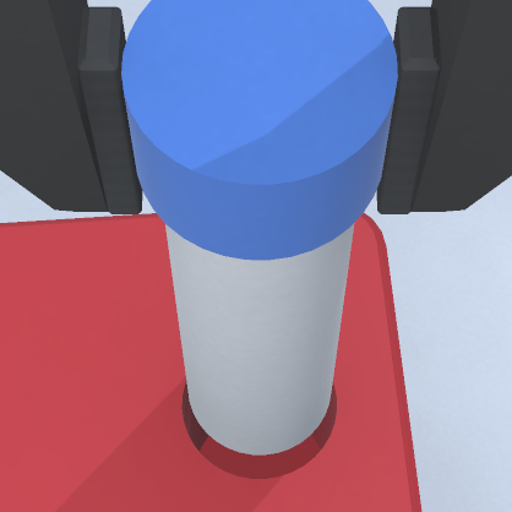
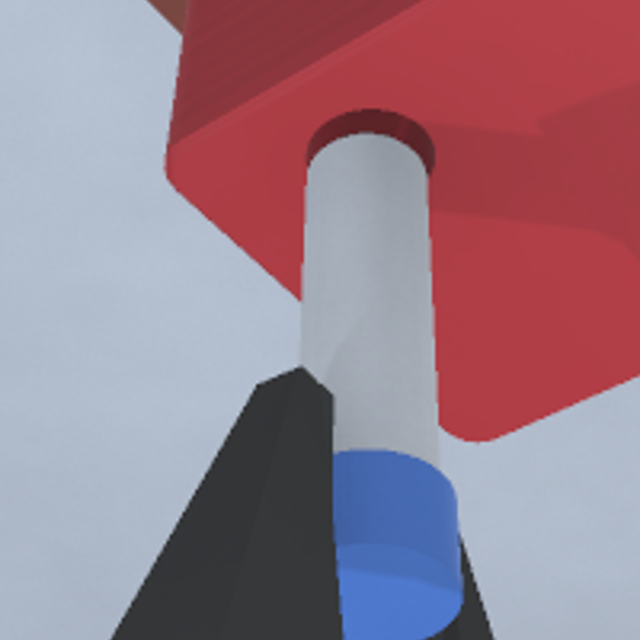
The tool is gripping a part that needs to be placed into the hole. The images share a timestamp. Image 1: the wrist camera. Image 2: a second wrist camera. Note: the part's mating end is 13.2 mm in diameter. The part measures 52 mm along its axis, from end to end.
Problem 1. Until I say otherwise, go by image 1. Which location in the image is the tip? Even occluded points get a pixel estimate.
[259, 389]

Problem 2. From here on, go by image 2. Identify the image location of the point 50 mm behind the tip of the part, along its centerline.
[368, 575]

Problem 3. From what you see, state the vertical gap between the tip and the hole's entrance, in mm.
2.2 mm

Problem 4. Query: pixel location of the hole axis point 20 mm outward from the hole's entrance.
[372, 291]

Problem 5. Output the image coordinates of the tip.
[366, 173]

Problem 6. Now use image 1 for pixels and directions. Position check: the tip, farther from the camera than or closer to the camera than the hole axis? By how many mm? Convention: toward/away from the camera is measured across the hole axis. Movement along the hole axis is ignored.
farther, 0.6 mm

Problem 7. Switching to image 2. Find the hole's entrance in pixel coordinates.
[370, 158]

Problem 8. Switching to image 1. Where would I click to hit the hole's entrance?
[259, 402]

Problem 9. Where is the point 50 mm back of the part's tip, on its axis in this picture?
[259, 86]

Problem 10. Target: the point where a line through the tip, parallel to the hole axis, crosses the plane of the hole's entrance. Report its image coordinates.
[259, 397]

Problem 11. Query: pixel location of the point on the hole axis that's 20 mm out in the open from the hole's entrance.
[258, 316]

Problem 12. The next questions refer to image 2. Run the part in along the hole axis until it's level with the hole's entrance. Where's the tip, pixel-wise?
[366, 160]

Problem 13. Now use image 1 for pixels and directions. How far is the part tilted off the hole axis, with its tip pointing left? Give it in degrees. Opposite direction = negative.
0

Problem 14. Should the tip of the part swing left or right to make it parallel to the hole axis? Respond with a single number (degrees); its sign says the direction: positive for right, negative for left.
0
